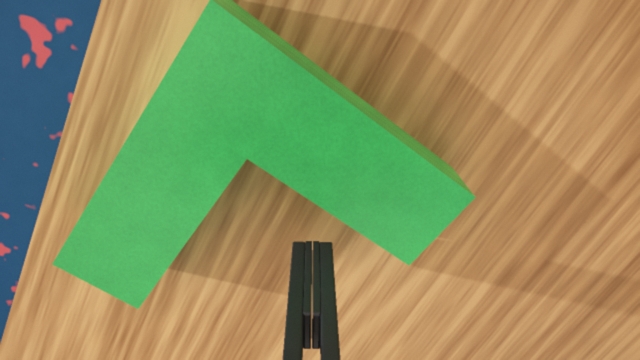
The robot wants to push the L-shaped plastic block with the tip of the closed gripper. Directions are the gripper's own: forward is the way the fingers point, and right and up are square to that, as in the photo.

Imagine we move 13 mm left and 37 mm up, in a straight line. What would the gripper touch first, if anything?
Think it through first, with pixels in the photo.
Path of the gripper's tip: (312, 255) to (259, 129)
Height above the table: 16 mm to 16 mm
After 16 mm, a finger hits the L-shaped plastic block at (311, 199).
Answer: The L-shaped plastic block

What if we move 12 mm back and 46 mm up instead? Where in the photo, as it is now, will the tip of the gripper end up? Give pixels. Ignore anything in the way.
(313, 104)
